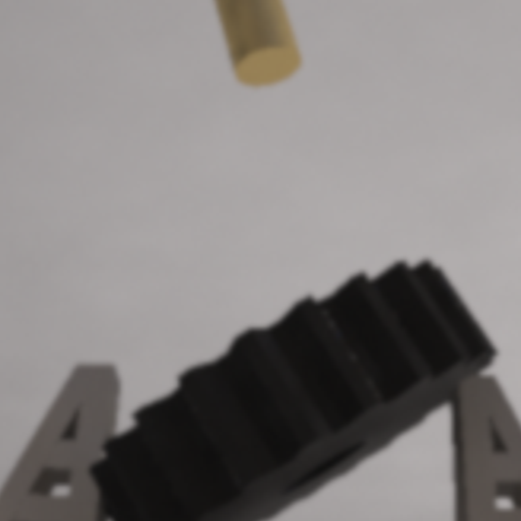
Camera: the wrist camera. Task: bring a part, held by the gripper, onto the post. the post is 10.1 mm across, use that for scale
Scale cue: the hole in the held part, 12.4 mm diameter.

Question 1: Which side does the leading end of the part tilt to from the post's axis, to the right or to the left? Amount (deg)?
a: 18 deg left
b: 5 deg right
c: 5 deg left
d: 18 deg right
a

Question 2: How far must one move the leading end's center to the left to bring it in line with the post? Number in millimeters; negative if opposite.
-10.7

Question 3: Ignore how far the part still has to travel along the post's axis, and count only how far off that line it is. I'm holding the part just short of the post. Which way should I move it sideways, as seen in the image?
Right.

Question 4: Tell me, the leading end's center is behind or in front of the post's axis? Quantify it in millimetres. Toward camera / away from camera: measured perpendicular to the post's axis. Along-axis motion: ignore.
4.0 mm in front

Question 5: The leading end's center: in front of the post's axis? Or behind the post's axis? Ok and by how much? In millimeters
4.0 mm in front
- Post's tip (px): [268, 67]
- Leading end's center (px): [269, 382]
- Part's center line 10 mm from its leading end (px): [311, 450]
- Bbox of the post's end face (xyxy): [234, 47, 301, 86]
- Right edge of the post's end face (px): [301, 59]
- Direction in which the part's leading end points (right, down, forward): [-0.52, -0.84, 0.16]
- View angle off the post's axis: 57 deg
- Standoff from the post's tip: 46.5 mm
